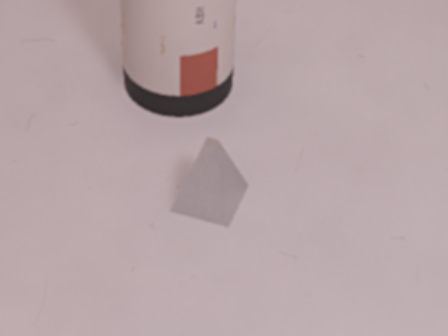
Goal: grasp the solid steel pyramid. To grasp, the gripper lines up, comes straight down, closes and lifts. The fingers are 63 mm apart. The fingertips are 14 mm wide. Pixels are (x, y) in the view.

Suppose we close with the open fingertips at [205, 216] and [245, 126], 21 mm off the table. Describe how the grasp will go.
It's held firmly, and lifts cleanly.
